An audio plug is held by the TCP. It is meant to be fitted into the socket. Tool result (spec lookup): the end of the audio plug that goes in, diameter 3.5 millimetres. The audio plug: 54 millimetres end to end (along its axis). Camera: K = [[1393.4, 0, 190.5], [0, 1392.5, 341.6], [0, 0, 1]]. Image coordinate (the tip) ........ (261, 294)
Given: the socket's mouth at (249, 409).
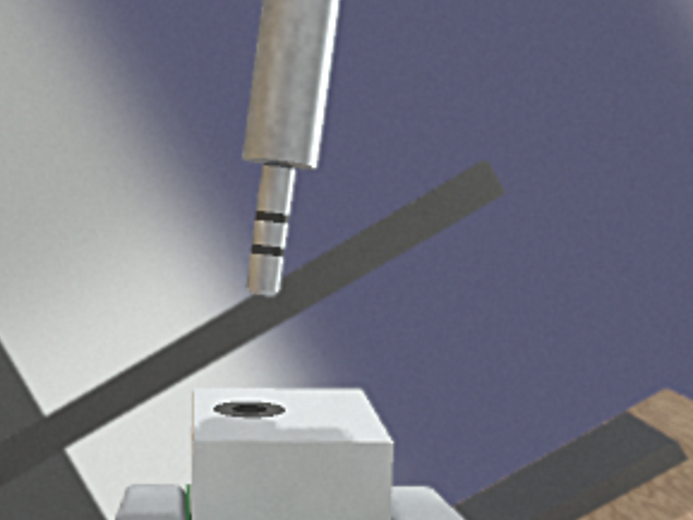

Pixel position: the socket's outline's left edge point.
(231, 409)
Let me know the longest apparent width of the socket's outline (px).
36 px
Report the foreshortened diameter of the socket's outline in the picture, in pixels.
8 px
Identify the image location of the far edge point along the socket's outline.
(249, 405)
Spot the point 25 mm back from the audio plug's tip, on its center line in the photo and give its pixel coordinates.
(292, 59)
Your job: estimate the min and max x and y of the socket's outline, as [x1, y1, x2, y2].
[231, 405, 267, 413]
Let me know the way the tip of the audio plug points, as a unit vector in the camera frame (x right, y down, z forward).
[-0.13, 0.99, 0.05]
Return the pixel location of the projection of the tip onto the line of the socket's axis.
(251, 295)
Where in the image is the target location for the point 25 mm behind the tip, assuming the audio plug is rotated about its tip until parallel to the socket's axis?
(266, 54)
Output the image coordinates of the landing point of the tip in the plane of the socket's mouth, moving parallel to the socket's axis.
(259, 408)
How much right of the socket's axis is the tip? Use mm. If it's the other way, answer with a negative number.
1.1
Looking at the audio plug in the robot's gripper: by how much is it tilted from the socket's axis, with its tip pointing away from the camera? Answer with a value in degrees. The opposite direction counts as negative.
-7.6
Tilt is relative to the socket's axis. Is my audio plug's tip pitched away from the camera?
No.
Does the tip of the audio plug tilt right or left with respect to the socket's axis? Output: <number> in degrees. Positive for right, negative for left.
-6.4
